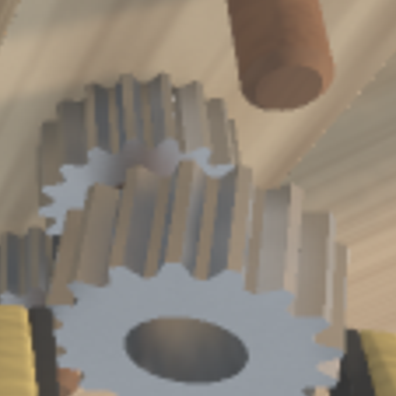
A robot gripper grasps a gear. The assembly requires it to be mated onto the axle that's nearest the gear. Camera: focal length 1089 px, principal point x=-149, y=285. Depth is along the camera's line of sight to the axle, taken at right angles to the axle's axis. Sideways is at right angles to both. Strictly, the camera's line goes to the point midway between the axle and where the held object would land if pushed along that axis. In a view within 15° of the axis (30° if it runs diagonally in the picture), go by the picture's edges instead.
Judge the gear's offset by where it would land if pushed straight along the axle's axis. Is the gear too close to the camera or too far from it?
Too far

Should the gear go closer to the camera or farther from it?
Closer

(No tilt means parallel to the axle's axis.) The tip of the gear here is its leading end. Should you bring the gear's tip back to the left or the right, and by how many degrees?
The left, 11°

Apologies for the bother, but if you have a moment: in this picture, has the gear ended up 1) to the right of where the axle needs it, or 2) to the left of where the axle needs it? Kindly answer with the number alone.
2
